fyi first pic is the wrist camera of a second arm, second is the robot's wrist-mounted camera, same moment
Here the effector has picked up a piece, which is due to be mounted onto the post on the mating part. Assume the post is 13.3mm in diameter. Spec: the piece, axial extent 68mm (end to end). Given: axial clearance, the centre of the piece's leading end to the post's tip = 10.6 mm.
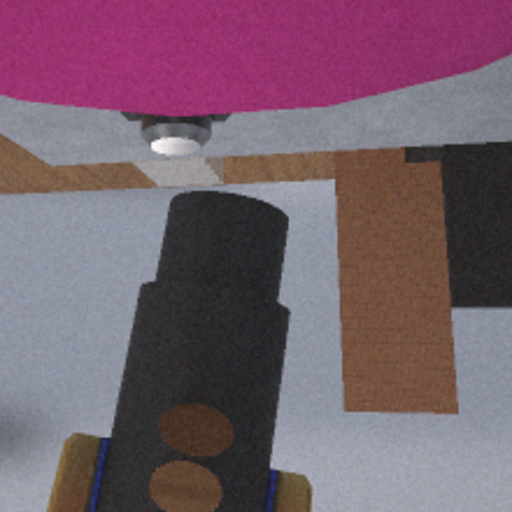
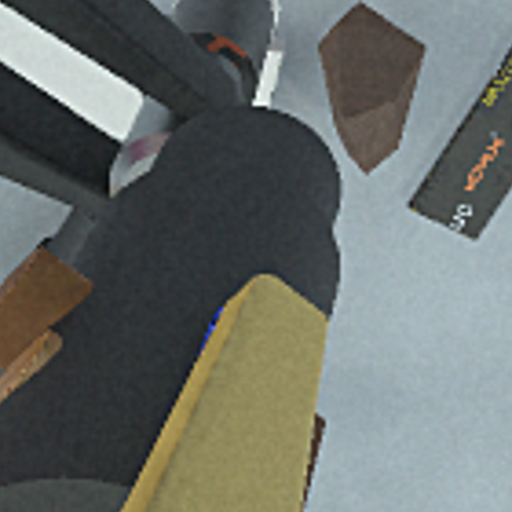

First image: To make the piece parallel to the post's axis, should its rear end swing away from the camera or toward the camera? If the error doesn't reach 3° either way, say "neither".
neither

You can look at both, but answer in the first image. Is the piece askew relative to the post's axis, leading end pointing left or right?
right

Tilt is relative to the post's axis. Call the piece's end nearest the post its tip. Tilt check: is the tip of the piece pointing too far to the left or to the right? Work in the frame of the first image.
right

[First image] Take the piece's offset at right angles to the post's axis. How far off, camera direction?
6.5 mm too far from the camera.

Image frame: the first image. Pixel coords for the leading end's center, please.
(229, 211)

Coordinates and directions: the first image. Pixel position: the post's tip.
(175, 146)

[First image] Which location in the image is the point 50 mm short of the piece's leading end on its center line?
(183, 489)

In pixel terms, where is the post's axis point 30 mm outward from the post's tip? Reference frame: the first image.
(173, 307)

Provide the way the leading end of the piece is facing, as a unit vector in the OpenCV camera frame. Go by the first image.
[0.17, -0.93, 0.31]

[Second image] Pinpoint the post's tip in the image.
(161, 188)

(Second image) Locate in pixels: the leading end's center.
(247, 188)

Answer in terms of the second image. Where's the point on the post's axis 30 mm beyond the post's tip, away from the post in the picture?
(119, 299)

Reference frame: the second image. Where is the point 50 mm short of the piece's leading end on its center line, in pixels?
(130, 471)

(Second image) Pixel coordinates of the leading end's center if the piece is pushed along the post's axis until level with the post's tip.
(255, 155)

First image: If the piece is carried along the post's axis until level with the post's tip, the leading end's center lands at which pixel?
(229, 158)

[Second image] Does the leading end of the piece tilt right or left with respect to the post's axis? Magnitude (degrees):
right, 4°
